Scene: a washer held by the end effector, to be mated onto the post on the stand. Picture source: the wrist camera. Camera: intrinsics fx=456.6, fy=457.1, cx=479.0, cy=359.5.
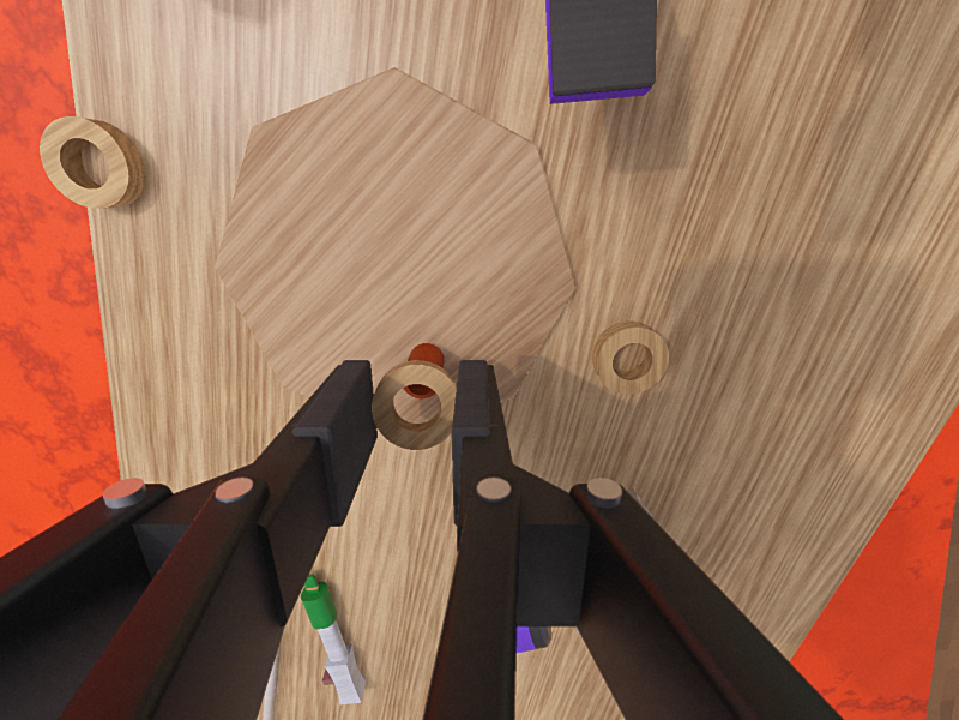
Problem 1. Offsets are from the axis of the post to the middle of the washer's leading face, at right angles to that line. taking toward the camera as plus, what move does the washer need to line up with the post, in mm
+2.1 mm

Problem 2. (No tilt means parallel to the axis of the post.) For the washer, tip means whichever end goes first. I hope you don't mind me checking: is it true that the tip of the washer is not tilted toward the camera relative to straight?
Yes

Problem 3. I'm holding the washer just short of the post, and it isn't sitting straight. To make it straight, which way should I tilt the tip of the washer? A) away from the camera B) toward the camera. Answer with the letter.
B
